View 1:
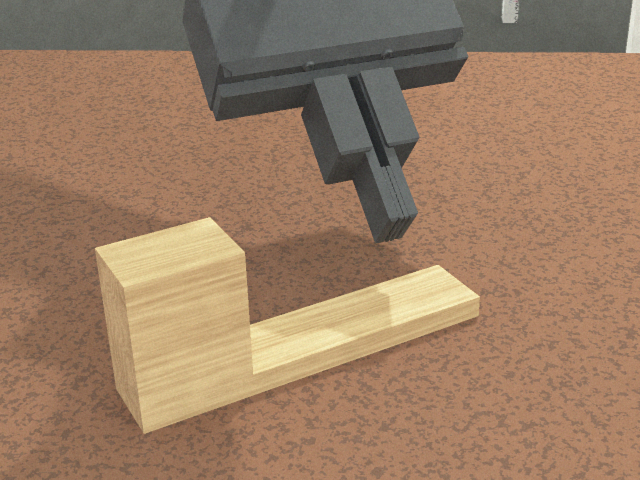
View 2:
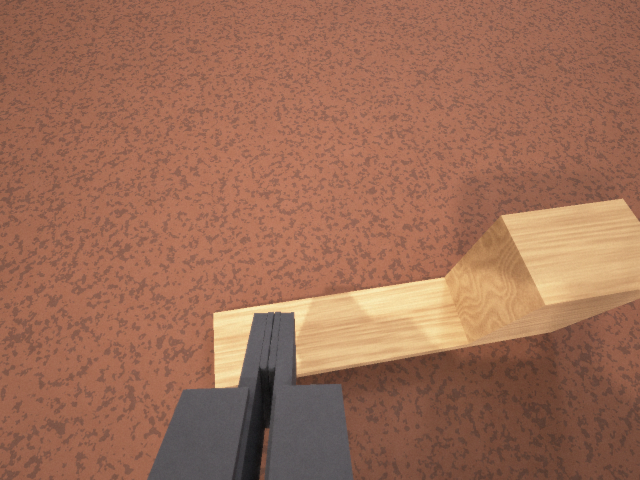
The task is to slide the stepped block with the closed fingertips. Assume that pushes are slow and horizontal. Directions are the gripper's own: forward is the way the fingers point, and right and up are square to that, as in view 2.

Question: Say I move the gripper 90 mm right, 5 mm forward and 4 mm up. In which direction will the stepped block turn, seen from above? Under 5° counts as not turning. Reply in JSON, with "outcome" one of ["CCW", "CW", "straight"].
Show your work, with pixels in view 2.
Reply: The push goes from [276, 339] to [545, 313].
In view 2, it goes mostly right.
The center of mass is at [475, 297]. Projected to the push's height, it's at [492, 284].
The push's line passes below the center of mass.
Pushing right, below the center of mass, turns it counterclockwise.
Answer: {"outcome": "CCW"}

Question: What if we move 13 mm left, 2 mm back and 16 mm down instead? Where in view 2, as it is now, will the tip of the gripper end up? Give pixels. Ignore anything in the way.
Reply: [237, 383]

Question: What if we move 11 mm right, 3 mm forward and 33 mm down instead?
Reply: [311, 405]
